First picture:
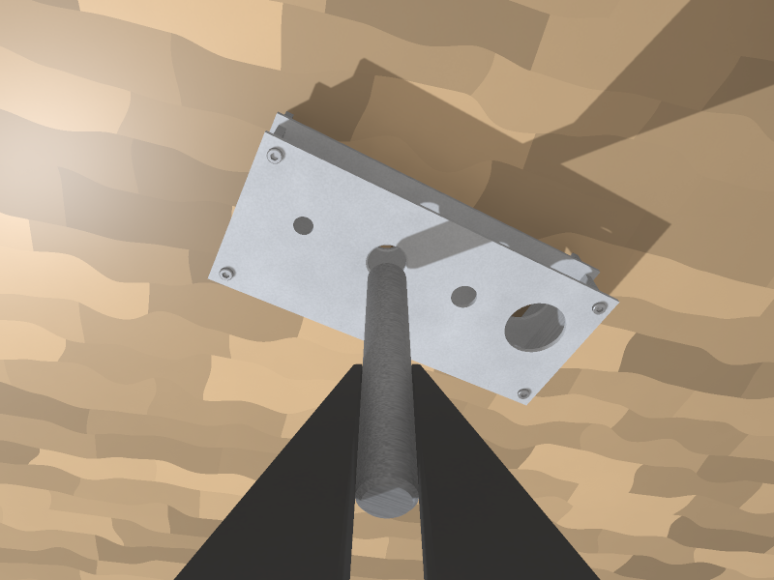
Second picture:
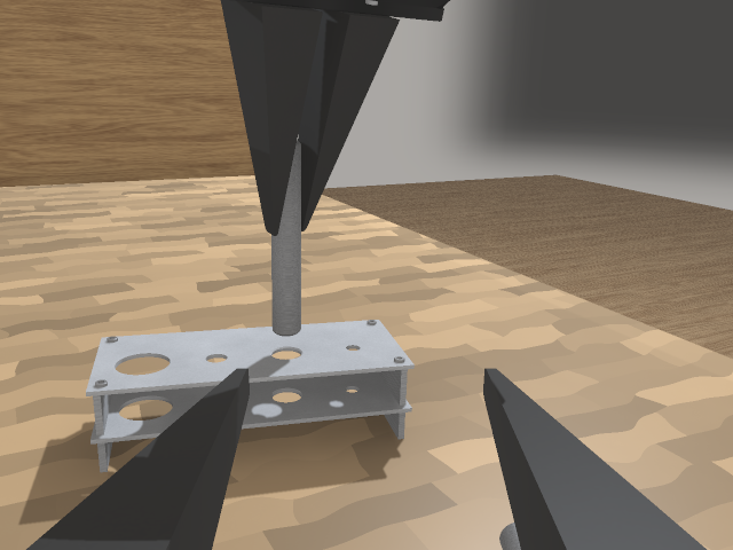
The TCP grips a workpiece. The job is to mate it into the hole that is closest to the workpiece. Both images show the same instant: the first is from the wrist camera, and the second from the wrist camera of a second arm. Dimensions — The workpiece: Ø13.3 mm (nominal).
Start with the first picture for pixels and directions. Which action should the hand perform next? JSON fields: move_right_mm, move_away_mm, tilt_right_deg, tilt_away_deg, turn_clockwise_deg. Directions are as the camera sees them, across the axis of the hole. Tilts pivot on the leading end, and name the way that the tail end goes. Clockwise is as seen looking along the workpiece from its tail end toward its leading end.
{"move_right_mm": 0.0, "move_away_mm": 0.2, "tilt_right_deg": 0, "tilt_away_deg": 0, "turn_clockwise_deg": 0}
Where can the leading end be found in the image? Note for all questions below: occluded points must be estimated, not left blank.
(386, 277)
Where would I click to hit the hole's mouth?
(387, 262)
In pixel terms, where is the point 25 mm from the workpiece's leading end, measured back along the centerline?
(386, 321)
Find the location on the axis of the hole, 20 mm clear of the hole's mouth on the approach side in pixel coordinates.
(387, 293)
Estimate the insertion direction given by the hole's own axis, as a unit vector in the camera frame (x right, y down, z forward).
[0.00, -0.54, 0.84]
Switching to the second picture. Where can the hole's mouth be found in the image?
(286, 352)
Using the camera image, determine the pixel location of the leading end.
(286, 332)
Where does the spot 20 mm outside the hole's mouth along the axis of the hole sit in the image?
(286, 313)
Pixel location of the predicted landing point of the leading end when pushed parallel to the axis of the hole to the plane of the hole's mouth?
(286, 353)
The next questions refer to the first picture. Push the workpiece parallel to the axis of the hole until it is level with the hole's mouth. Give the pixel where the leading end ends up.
(386, 262)
